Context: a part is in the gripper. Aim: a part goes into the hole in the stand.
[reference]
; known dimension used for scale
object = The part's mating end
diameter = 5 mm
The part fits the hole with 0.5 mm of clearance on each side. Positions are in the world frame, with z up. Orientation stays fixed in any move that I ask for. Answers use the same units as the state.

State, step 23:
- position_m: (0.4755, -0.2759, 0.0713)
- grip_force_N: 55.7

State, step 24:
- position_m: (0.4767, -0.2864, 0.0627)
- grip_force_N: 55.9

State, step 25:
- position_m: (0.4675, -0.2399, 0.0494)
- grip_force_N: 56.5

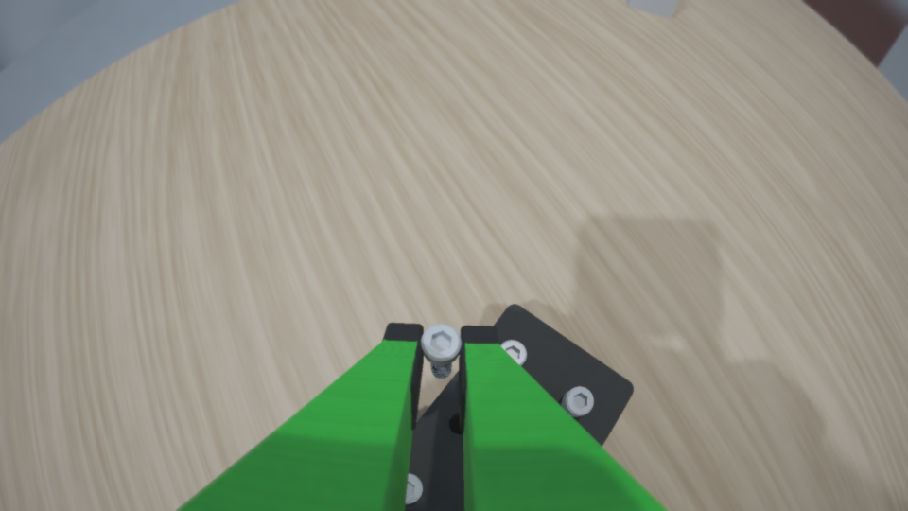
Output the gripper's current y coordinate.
-0.2399 m
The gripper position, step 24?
(0.4767, -0.2864, 0.0627)
